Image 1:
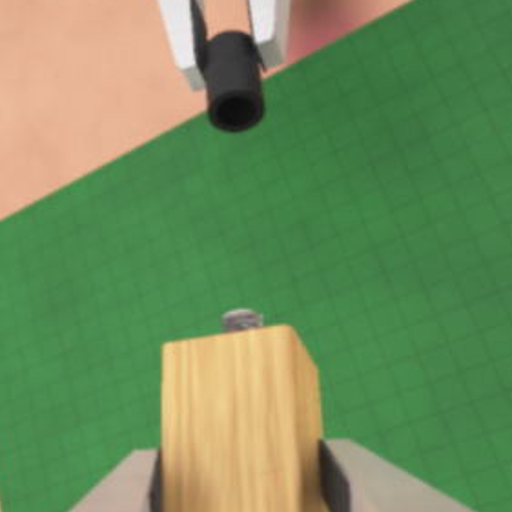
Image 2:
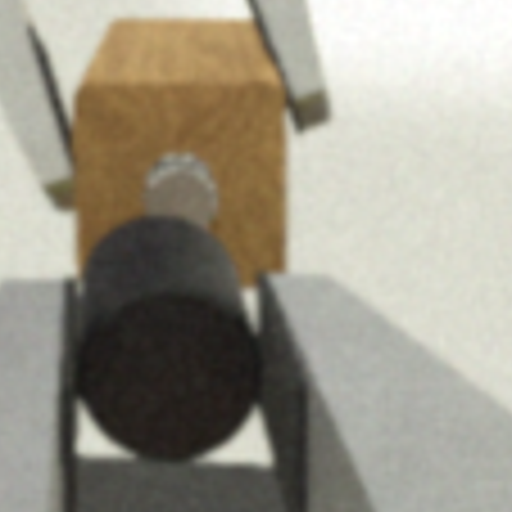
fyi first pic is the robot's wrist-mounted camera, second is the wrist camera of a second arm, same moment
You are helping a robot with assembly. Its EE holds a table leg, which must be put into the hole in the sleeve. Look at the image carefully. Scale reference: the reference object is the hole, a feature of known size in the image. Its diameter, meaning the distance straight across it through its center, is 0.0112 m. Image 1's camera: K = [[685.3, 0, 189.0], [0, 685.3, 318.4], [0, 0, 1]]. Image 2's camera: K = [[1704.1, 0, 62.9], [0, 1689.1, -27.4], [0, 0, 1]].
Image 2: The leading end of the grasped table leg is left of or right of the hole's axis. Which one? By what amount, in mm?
right, 4.1 mm
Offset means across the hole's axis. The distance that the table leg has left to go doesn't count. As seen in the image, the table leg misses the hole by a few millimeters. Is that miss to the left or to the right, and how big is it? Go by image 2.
To the right, 4.1 mm
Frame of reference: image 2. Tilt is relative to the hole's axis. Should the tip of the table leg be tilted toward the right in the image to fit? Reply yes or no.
yes
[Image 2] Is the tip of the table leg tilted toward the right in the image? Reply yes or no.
no
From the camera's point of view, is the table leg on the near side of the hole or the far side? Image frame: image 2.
The far side.
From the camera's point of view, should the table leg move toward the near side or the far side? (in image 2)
Toward the near side.
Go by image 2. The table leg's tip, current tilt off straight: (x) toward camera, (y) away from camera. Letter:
x
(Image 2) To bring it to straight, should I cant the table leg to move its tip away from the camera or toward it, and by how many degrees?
Tip away from the camera, 2°
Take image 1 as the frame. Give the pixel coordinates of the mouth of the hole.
(236, 112)
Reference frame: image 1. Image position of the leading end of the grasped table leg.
(242, 318)
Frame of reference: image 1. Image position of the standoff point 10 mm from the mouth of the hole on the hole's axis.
(239, 139)
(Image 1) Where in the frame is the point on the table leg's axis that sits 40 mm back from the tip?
(247, 484)
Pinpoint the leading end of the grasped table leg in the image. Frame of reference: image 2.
(179, 203)
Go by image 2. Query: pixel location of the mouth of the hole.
(158, 292)
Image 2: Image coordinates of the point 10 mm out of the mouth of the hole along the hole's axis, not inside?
(155, 264)
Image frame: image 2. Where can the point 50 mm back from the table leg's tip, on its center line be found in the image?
(181, 136)
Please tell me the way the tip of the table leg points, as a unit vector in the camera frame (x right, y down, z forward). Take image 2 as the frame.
[-0.07, 0.09, -0.99]
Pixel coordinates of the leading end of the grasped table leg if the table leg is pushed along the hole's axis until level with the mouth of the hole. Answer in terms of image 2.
(211, 350)
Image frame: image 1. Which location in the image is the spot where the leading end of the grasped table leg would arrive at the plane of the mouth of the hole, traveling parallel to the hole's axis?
(225, 131)
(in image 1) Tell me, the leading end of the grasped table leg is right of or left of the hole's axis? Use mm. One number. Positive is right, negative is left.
-3.5
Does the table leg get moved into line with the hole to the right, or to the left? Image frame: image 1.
right
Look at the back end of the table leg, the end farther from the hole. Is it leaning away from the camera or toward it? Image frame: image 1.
Away
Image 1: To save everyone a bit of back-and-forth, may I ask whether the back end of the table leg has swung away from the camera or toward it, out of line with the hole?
Away
